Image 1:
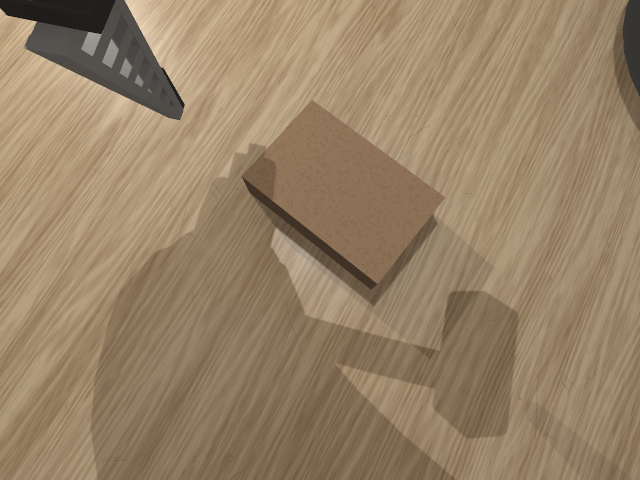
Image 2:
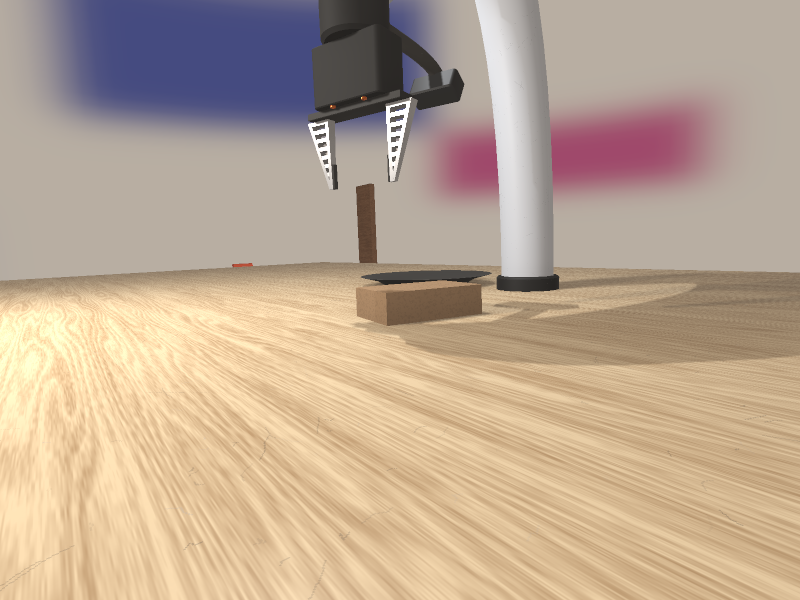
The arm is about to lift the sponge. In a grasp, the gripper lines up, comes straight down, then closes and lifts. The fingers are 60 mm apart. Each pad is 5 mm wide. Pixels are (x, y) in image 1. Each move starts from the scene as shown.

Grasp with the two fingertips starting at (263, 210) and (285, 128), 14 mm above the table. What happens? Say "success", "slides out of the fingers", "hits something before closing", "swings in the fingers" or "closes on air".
slides out of the fingers

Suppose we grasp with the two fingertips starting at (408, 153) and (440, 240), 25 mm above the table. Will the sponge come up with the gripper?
No.
